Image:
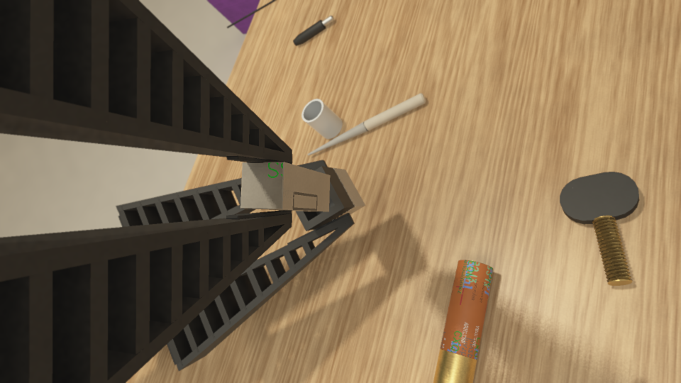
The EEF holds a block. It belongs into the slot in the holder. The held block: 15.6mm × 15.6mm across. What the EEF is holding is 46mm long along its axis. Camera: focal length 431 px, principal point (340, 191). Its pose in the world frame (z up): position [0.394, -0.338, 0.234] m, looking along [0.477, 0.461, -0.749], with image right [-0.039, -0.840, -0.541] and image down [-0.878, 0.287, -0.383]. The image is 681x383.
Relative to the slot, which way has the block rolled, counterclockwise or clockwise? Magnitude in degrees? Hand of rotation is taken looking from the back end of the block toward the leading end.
31° clockwise
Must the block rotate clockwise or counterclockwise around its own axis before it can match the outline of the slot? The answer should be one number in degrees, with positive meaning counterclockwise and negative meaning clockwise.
31
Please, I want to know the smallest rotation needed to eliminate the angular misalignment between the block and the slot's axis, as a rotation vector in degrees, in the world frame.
[-2, -3, -2]
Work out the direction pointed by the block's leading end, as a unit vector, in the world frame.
[0.39, 0.20, -0.90]
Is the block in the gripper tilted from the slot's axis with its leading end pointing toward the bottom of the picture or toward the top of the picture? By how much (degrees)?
4° down
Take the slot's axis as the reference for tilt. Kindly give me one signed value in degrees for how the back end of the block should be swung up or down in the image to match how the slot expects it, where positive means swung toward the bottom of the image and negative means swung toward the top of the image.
+4°
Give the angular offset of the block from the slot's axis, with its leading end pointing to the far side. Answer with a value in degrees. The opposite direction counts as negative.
2
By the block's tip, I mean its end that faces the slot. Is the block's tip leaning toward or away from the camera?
It's leaning away from the camera.
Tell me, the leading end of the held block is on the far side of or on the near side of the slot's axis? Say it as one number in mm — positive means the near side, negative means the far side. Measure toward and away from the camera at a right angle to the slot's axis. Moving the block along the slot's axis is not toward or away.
10.8
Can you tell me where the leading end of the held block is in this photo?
(312, 193)
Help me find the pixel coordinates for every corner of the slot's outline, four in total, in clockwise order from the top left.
(293, 193), (319, 176), (334, 205), (308, 221)
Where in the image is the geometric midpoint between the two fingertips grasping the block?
(287, 188)
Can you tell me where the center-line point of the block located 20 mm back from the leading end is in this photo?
(293, 190)
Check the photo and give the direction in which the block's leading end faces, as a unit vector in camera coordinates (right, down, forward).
[0.31, 0.06, 0.95]
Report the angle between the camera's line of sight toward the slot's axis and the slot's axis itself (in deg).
23
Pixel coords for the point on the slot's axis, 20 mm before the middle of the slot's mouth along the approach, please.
(296, 199)
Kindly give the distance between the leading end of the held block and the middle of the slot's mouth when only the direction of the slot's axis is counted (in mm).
25.5
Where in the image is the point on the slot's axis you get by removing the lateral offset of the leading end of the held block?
(290, 199)
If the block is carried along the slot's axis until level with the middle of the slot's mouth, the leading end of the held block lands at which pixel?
(333, 192)
